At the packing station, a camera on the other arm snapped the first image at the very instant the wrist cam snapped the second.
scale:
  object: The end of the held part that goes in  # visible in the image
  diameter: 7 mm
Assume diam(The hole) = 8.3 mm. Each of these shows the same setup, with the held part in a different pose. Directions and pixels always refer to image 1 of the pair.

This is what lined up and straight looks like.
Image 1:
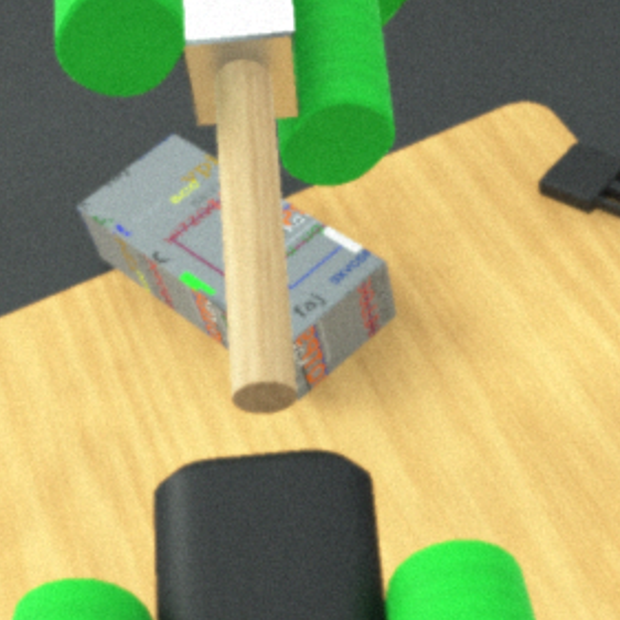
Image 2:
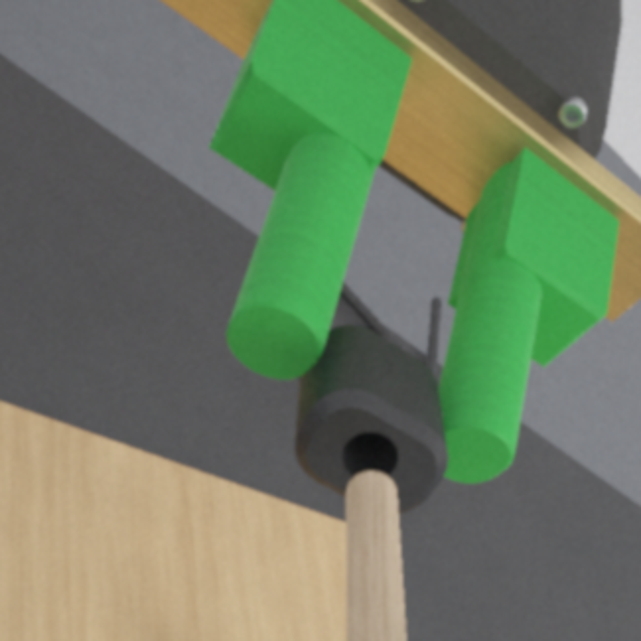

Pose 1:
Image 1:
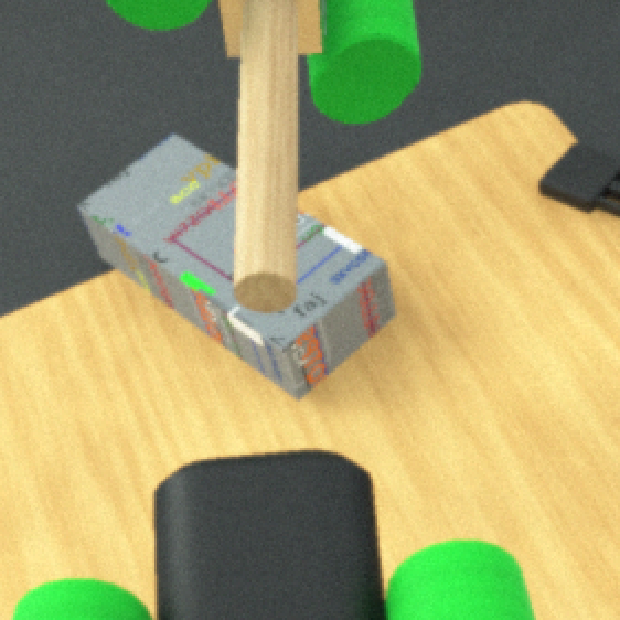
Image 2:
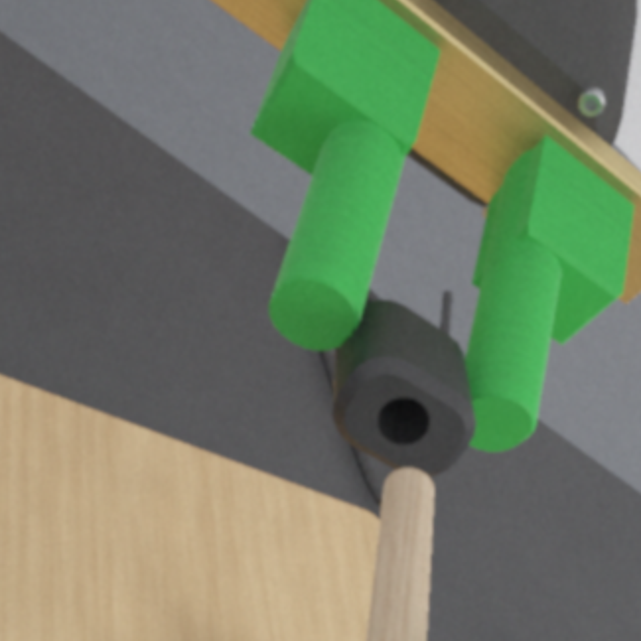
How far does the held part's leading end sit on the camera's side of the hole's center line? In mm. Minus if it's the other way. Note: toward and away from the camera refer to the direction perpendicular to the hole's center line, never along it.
1
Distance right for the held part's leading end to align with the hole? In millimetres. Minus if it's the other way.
-1
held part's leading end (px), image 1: [265, 293]

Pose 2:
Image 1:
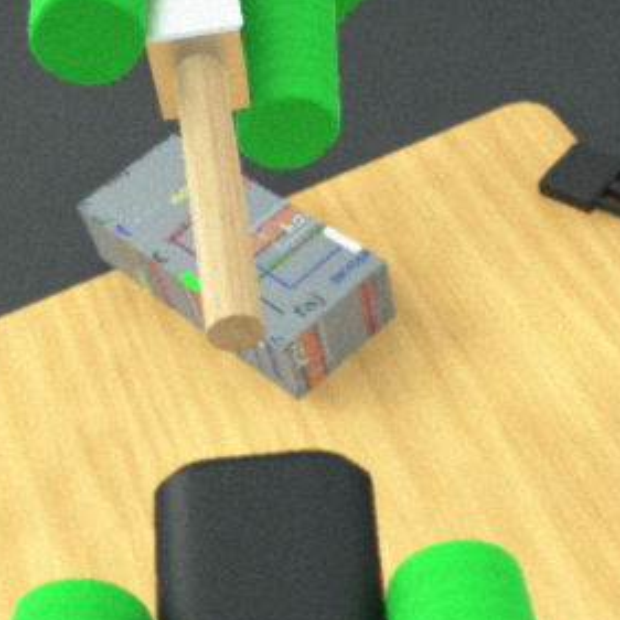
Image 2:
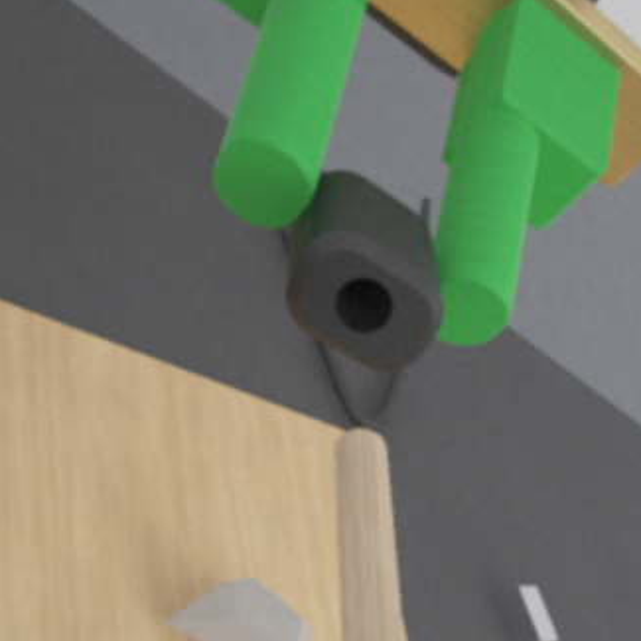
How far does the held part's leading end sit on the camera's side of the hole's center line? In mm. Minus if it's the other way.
-8
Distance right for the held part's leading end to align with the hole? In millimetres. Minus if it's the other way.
3
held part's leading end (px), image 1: [236, 333]

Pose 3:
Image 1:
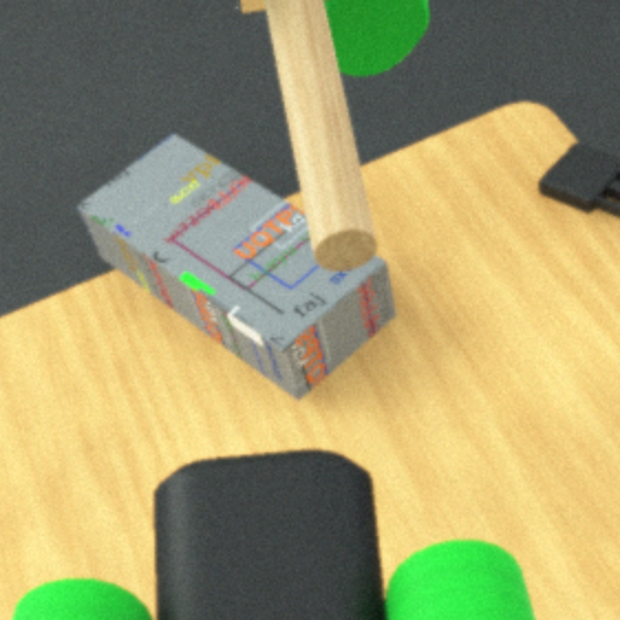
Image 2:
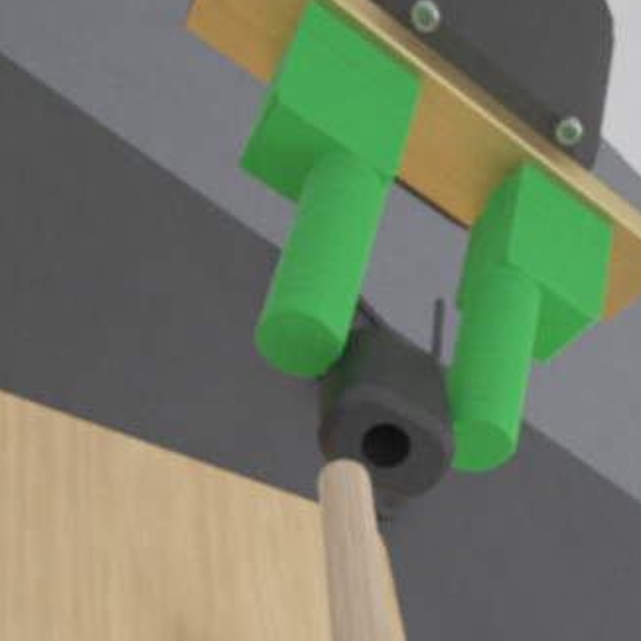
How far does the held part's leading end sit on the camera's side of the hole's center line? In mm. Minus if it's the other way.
4
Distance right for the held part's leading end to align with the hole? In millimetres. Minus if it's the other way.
-10
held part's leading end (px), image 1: [345, 251]

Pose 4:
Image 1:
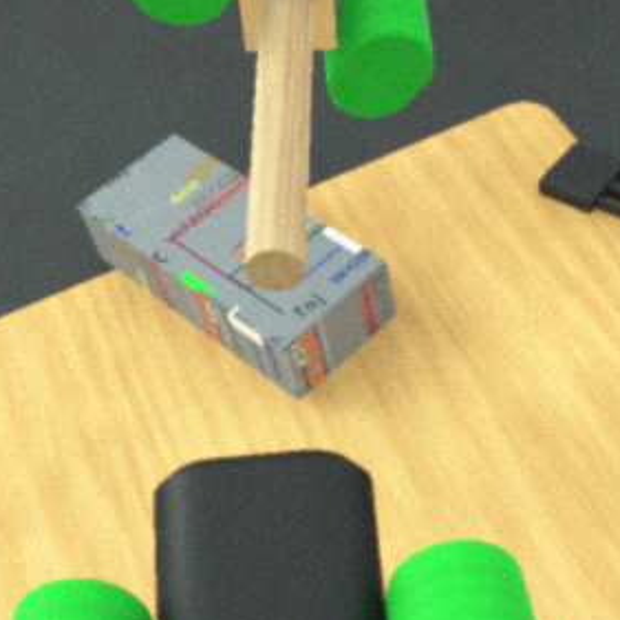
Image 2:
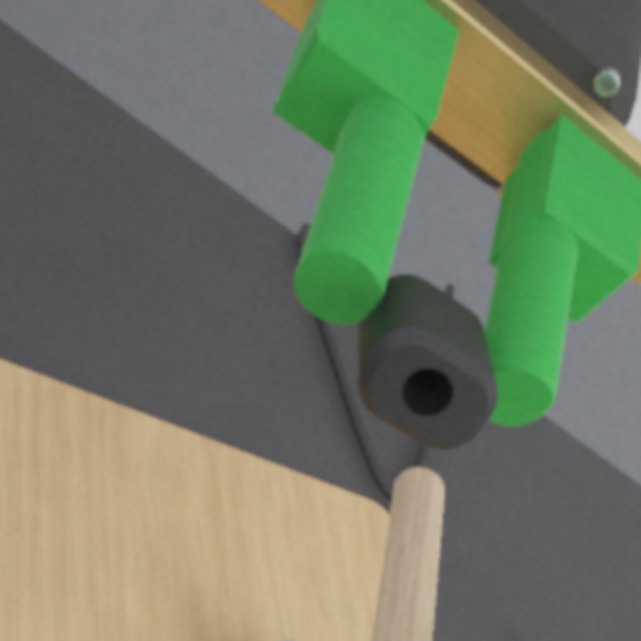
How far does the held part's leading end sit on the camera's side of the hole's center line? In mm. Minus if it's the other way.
-2
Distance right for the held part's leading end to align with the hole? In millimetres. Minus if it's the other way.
-2
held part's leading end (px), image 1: [275, 271]
